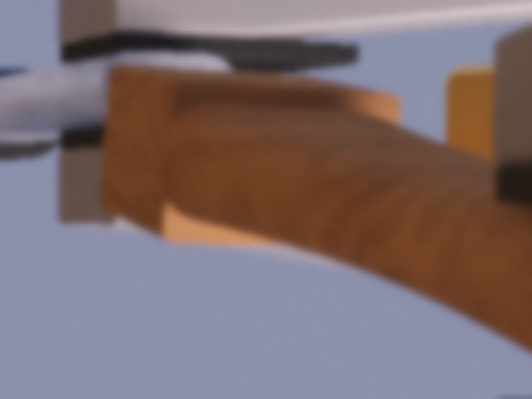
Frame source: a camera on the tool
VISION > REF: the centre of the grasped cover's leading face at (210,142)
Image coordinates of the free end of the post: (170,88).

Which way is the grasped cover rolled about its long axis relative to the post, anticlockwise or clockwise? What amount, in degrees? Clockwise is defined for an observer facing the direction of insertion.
clockwise, 1°

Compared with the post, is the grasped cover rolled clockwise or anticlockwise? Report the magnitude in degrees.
clockwise, 1°

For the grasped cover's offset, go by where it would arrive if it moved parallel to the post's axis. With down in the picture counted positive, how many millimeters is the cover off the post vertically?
6 mm

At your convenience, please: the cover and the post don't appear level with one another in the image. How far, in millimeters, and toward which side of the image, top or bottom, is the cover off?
Toward the bottom, 6 mm

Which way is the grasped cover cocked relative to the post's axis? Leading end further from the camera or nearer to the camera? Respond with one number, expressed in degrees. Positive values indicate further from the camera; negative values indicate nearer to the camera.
2

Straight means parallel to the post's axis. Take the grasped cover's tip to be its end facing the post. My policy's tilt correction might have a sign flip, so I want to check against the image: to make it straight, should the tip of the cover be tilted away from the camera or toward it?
The tip should be tilted toward the camera.

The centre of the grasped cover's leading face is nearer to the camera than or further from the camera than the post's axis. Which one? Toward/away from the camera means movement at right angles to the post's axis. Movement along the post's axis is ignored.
nearer

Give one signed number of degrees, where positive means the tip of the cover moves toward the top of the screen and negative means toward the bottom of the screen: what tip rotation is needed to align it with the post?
-9
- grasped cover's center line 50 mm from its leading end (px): (441,218)
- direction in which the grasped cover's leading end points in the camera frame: [-0.44, -0.17, 0.88]
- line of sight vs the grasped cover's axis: 23°
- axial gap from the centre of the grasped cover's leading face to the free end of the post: 11 mm
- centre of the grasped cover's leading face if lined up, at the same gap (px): (211,82)
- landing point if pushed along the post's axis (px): (169,145)
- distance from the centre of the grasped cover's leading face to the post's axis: 6 mm
